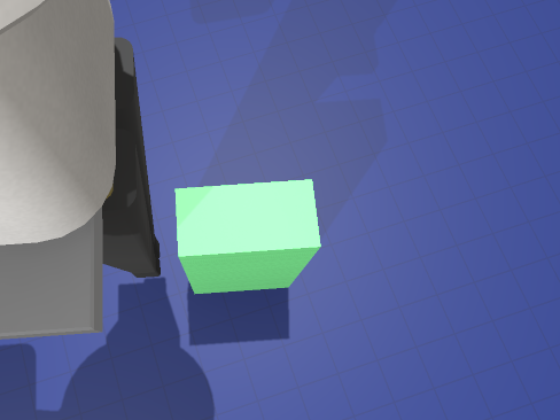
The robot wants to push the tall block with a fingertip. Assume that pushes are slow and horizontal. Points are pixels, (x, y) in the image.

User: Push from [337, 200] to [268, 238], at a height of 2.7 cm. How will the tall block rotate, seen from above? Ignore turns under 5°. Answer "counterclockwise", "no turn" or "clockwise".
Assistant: no turn
